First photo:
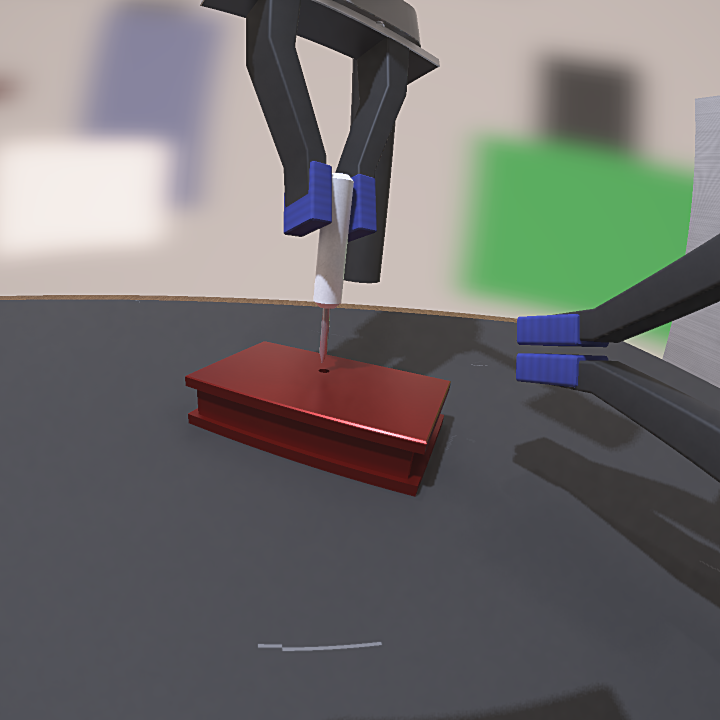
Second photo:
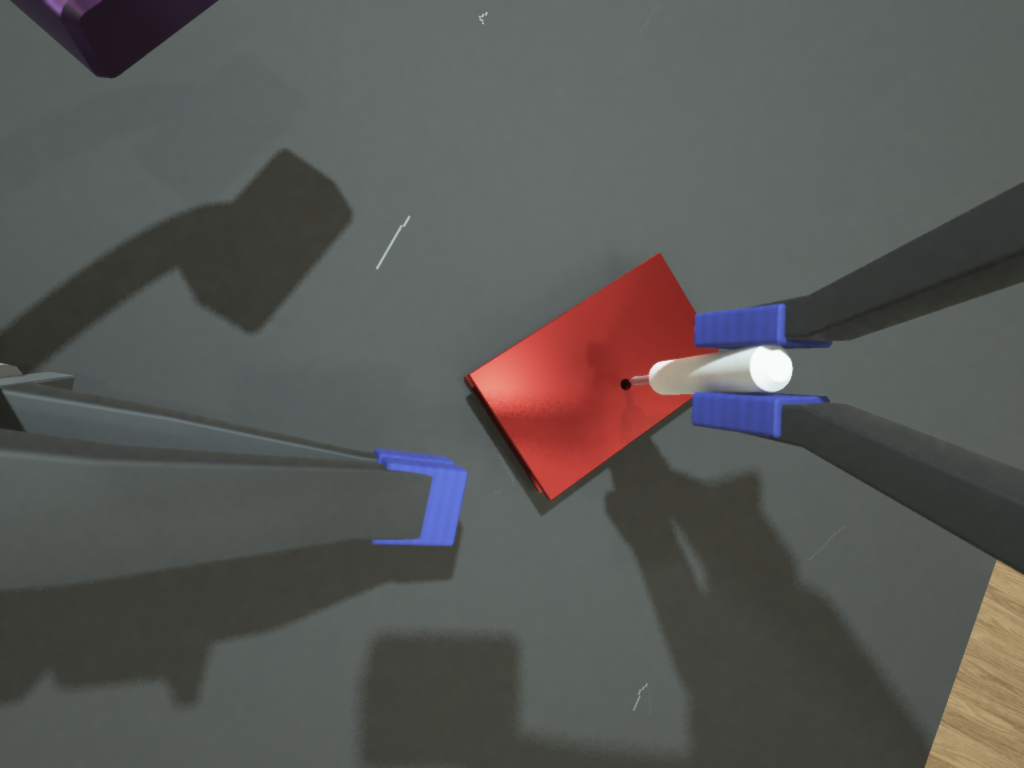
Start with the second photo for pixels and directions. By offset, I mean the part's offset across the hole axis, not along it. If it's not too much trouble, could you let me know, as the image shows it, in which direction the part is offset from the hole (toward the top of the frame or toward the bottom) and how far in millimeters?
Toward the top of the frame, 1.0 mm

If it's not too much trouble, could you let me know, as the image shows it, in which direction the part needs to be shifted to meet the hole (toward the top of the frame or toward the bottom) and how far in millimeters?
Toward the bottom of the frame, 1.0 mm

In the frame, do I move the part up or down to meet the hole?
down
